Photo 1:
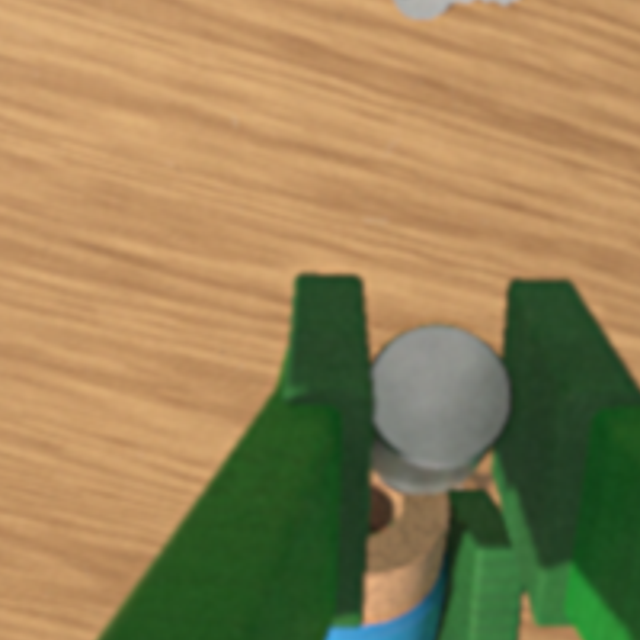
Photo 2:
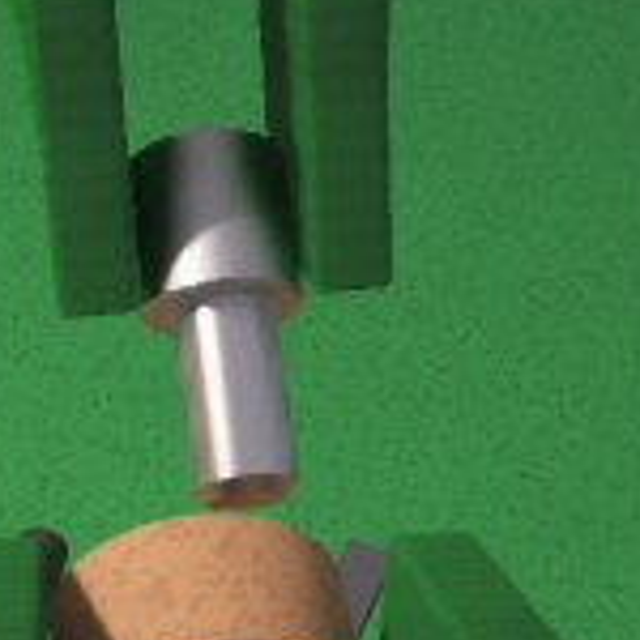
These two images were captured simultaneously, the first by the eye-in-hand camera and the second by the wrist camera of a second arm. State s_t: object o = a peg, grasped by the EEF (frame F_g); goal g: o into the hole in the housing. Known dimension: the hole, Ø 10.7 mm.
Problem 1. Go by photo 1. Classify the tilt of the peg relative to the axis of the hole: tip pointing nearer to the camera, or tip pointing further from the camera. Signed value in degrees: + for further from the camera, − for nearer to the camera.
27.2
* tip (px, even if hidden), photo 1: [408, 460]
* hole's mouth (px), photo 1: [359, 502]
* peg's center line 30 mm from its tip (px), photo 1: [433, 406]
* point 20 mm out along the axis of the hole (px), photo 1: [367, 411]
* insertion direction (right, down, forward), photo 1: [-0.04, 0.81, 0.58]
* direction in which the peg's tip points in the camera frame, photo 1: [-0.05, 0.45, 0.89]
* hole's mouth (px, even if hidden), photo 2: [196, 605]
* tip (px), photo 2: [247, 501]
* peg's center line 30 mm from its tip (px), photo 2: [209, 210]
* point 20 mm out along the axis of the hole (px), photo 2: [170, 441]
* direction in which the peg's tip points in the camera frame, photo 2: [0.09, 0.96, -0.27]
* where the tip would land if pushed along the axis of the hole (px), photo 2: [265, 592]
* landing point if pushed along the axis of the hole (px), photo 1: [402, 506]

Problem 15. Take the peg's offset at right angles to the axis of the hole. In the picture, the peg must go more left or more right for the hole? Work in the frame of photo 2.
More left

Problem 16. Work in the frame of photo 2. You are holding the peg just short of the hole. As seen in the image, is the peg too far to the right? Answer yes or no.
Yes
